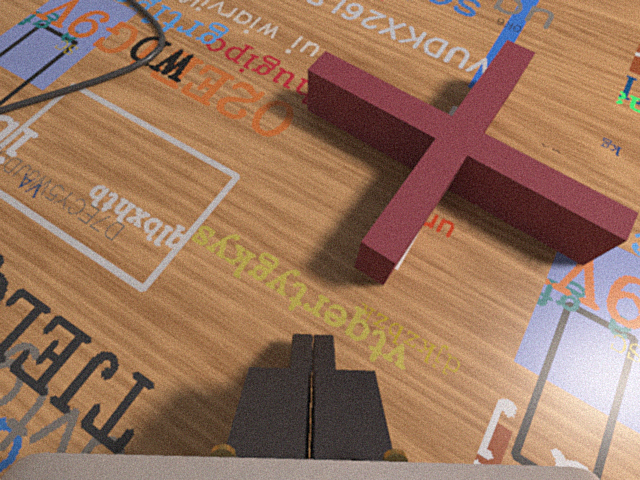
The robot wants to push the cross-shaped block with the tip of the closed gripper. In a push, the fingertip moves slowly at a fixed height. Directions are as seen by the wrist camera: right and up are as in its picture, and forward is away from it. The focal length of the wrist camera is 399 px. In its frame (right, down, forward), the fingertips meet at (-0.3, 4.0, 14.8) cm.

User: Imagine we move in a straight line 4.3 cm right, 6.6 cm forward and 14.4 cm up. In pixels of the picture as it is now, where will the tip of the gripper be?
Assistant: (394, 45)

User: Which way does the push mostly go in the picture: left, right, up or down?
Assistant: up

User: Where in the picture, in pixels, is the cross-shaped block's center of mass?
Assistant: (449, 154)

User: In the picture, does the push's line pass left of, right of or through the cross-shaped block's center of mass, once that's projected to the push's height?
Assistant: Left of it

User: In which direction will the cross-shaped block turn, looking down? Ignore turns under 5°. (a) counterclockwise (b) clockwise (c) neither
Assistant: b
